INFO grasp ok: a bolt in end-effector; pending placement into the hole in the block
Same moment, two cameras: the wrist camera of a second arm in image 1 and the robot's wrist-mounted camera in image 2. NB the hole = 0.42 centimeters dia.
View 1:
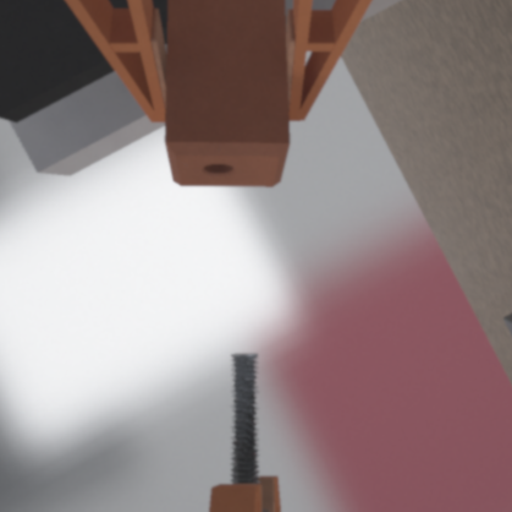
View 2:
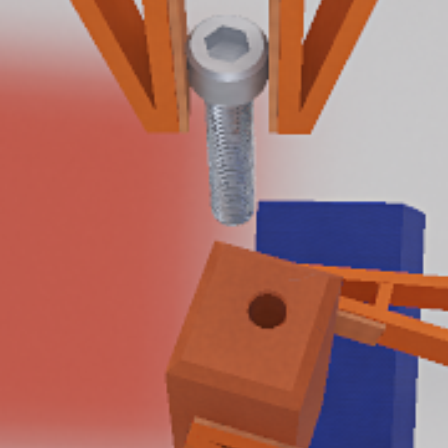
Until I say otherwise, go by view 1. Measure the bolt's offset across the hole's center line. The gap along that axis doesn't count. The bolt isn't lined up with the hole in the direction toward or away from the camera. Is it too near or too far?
Too far
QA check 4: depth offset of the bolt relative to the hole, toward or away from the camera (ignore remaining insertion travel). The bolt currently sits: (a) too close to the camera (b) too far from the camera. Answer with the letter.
b
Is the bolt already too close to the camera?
No
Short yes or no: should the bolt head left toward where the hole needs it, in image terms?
Yes
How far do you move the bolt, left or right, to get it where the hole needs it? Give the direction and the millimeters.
3.5 mm left
